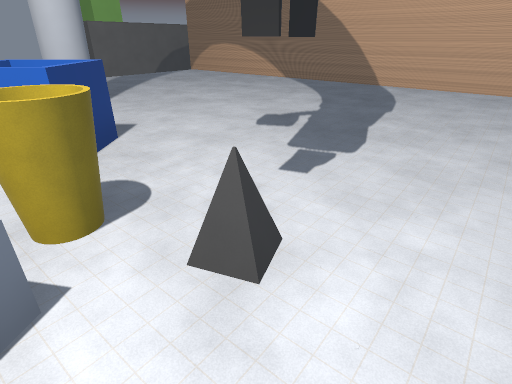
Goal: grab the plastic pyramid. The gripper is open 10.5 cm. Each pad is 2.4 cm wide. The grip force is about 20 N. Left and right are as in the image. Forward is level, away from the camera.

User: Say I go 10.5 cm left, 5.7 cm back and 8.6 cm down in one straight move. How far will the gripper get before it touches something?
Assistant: About 11.8 cm
